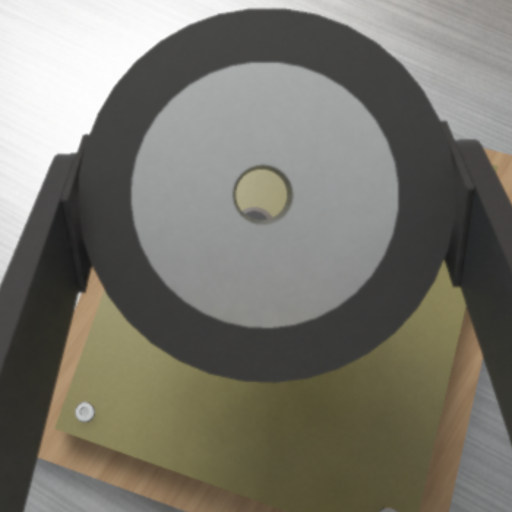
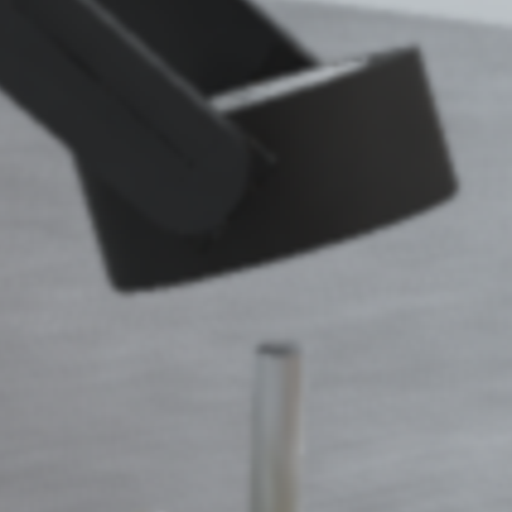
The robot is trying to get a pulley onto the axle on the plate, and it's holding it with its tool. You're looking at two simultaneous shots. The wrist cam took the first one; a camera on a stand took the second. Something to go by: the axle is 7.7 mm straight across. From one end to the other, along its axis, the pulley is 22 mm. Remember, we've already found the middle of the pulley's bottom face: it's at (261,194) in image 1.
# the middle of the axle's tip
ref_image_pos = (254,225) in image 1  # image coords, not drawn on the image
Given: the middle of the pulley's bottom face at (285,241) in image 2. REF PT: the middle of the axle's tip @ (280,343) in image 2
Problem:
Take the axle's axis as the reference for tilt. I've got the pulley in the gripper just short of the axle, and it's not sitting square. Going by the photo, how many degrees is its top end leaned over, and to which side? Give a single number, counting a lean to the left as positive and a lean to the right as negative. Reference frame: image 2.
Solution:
18.0°
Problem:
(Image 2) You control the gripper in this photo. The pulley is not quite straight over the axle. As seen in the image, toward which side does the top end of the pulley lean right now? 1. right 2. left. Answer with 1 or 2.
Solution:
2
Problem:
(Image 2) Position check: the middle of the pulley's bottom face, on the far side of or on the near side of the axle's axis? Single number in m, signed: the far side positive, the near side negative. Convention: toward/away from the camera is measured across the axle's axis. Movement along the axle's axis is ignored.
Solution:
-0.002
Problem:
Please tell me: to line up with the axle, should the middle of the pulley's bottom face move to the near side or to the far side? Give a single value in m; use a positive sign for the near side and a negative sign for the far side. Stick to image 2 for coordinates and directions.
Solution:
-0.002
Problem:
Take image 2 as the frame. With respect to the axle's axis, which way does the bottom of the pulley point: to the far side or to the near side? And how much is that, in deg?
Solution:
near side, 4.4°
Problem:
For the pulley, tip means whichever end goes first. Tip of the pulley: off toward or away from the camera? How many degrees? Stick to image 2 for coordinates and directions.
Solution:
Toward, 4.4°
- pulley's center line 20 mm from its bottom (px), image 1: (262,194)
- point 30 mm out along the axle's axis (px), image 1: (250,168)
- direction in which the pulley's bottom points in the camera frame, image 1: [0.10, 0.00, 1.00]
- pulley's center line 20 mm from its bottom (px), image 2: (247,108)
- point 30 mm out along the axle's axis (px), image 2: (287,140)
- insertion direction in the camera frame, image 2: [-0.03, 0.98, 0.20]
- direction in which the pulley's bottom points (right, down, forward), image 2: [0.28, 0.95, 0.11]
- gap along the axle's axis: 0.015 m
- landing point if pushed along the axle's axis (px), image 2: (282,345)
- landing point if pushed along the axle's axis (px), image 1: (262,221)
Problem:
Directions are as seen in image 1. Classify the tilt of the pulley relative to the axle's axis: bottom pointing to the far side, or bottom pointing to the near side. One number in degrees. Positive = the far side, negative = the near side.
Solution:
18.6
